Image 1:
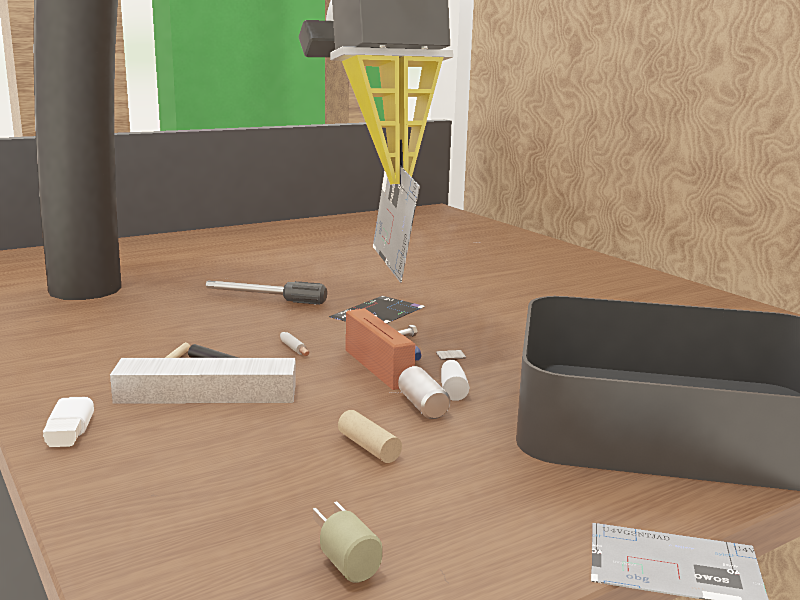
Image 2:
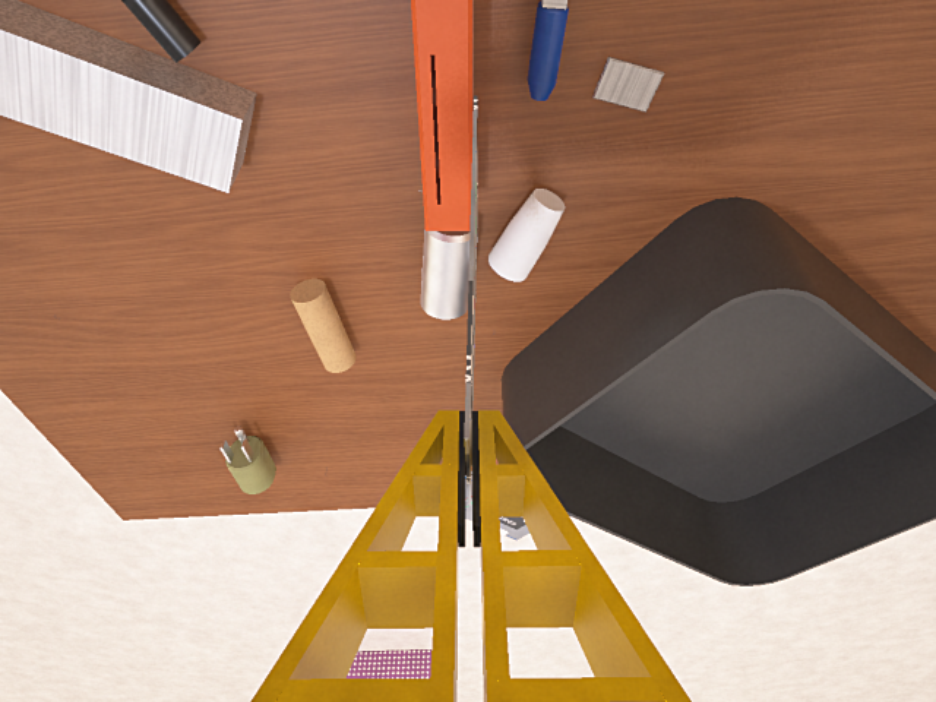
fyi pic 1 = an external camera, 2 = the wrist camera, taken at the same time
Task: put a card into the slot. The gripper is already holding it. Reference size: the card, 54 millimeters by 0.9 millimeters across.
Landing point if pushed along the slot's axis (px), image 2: [475, 96]
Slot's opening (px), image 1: [377, 328]
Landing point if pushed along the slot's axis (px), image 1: [385, 320]
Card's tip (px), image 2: [475, 172]
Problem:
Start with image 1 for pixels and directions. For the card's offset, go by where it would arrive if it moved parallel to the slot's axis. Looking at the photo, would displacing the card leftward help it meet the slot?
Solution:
Yes
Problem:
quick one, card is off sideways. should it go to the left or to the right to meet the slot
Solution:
to the left
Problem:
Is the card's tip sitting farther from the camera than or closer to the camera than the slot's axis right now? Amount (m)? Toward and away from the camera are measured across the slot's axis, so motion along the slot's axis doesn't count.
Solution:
Farther, 0.0186 m
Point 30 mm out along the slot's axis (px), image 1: [378, 292]
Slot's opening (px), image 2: [436, 136]
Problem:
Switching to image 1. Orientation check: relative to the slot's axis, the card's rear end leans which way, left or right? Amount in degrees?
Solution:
Right, 7 deg
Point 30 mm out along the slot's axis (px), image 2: [431, 182]
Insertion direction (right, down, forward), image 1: [-0.03, 0.95, 0.31]
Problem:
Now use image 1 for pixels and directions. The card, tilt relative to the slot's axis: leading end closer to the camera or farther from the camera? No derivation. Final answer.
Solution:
Farther
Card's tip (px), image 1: [386, 264]
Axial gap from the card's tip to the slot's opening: 0.0481 m
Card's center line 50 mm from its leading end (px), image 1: [396, 210]
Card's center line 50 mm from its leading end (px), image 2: [471, 332]
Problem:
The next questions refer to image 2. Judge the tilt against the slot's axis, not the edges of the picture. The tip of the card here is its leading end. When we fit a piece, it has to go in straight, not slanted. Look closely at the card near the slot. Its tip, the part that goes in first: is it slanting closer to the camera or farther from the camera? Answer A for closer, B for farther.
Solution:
A
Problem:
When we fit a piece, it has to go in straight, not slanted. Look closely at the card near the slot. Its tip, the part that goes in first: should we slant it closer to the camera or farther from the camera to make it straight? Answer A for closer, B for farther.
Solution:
B
